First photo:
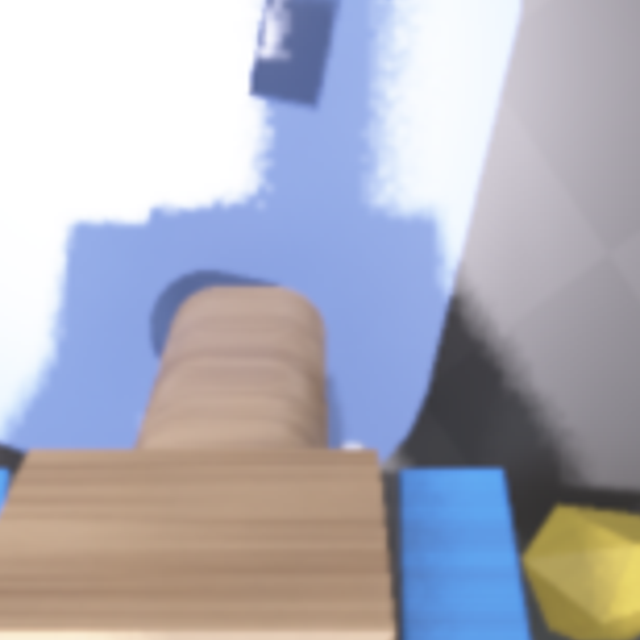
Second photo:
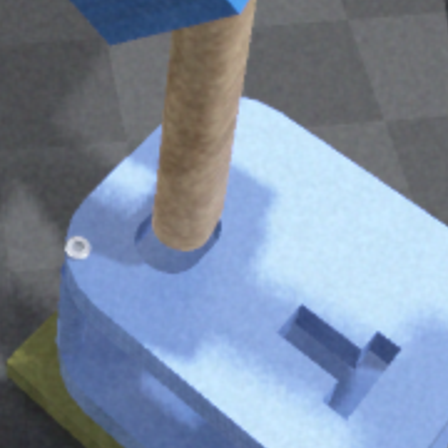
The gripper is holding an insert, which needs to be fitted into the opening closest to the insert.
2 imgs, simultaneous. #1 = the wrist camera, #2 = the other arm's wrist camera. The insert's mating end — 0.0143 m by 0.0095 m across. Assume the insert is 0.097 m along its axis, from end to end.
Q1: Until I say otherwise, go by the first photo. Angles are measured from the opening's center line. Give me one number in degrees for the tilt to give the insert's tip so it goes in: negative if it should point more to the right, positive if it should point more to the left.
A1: +3°
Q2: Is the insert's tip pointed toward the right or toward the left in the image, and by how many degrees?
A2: Toward the right, 3°
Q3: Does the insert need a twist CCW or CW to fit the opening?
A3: It needs a 13° twist CW.
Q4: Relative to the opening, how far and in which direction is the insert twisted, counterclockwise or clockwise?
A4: It's twisted 13° counterclockwise.
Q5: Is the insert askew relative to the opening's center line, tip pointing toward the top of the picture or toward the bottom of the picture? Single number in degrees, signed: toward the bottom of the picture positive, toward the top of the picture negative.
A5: -2
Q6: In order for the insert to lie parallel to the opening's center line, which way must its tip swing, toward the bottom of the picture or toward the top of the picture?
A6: down
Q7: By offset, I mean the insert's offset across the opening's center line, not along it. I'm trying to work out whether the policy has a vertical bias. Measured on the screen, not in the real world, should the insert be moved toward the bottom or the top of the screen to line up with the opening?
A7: Bottom
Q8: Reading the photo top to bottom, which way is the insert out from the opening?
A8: Toward the top
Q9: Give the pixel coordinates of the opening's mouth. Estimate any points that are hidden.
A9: (233, 334)
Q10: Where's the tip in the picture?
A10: (249, 335)
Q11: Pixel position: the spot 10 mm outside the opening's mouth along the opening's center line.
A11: (233, 356)
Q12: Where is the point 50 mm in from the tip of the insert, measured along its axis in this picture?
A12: (223, 510)
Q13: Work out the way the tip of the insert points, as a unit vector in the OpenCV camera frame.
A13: [0.00, -0.37, 0.93]
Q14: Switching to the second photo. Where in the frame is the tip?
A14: (187, 216)
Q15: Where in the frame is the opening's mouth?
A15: (178, 232)
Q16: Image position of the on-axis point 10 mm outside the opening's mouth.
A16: (183, 199)
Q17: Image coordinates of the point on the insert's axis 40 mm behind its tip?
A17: (209, 51)
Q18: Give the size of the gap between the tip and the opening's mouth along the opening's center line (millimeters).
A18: 8.3 mm
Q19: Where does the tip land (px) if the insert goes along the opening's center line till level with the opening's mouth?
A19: (182, 243)
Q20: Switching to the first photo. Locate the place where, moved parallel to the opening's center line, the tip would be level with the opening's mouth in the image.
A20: (248, 318)
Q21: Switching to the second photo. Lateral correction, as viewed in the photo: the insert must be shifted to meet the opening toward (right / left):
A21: Left
